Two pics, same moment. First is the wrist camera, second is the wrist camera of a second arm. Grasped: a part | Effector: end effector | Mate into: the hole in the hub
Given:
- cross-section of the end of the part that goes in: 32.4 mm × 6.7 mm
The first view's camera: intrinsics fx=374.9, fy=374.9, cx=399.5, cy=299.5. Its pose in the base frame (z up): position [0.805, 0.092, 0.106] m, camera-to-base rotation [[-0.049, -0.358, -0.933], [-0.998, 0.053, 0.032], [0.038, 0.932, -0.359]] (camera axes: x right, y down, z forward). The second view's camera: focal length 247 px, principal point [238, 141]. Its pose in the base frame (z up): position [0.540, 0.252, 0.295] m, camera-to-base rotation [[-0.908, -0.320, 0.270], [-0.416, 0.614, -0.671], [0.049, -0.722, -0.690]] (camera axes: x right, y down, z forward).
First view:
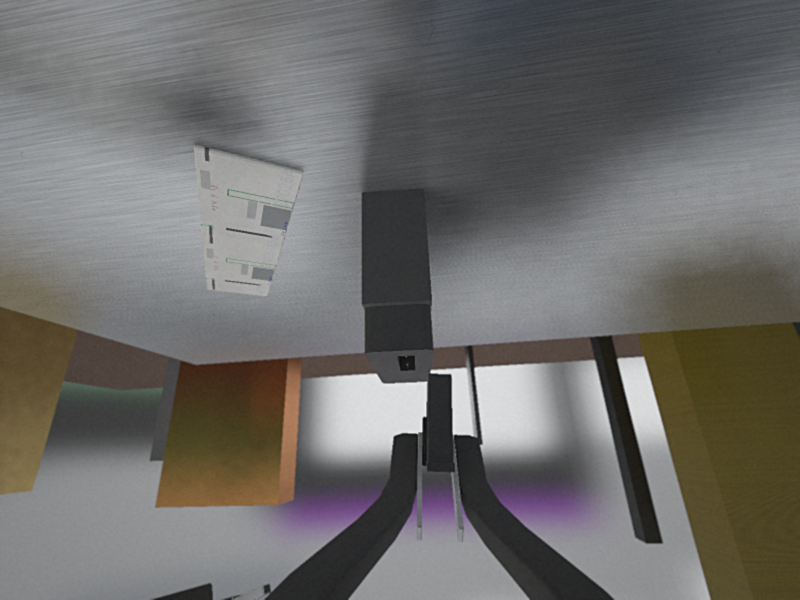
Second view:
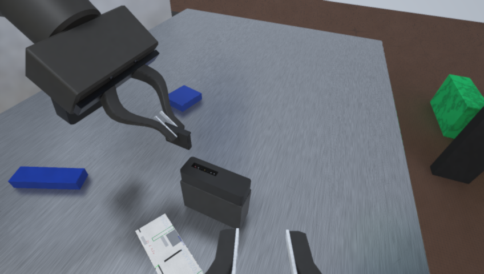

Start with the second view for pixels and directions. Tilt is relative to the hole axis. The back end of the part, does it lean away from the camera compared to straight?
No
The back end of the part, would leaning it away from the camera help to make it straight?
Yes
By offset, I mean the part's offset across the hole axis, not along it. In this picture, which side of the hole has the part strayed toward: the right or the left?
It has strayed toward the left.
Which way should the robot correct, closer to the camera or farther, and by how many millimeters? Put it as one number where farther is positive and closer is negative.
-33.0 mm
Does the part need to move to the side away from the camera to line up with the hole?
No
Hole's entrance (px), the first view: [406, 363]
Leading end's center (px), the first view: [437, 379]
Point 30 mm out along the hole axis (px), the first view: [410, 437]
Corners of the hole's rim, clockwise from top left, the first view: [396, 356], [414, 355], [415, 370], [400, 371]
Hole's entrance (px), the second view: [204, 169]
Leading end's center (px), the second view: [178, 143]
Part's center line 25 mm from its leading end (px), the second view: [176, 129]
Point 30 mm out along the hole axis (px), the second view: [203, 151]
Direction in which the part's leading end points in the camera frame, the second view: [-0.06, 0.67, 0.74]
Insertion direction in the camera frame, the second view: [-0.05, 0.72, 0.69]
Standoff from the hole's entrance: 13.8 mm
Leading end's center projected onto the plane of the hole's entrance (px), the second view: [180, 151]
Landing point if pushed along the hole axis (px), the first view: [434, 338]
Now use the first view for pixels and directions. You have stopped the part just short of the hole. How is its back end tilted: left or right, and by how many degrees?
Left, 4°
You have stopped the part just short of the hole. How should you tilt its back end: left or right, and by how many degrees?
Right, 4°
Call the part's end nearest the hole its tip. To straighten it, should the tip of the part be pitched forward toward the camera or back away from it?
The tip should be pitched back away from the camera.
